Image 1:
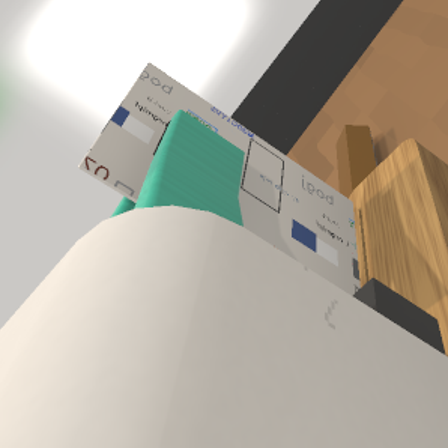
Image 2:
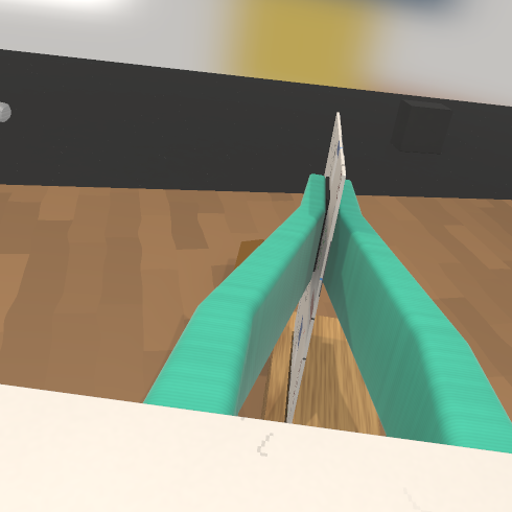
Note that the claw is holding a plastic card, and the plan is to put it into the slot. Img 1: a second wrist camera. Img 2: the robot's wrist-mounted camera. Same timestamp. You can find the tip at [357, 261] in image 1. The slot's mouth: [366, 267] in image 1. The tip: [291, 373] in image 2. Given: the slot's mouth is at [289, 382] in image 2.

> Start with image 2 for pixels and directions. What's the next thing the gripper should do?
It's lined up and straight, so push it straight in.
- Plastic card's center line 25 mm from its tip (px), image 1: [294, 220]
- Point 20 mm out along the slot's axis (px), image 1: [316, 235]
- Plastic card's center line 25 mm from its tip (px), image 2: [303, 315]
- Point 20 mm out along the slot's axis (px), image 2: [299, 336]
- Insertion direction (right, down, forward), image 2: [-0.18, 0.89, 0.41]
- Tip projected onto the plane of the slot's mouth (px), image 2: [290, 382]
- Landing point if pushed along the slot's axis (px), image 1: [366, 267]
